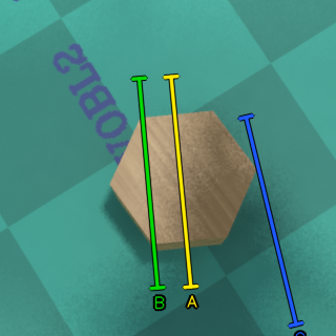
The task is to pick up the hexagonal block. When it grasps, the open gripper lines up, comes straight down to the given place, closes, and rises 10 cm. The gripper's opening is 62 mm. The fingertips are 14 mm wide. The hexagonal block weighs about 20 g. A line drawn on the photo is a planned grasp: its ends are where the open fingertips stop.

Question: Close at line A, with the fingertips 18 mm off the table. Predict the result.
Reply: It's held firmly, and lifts cleanly.
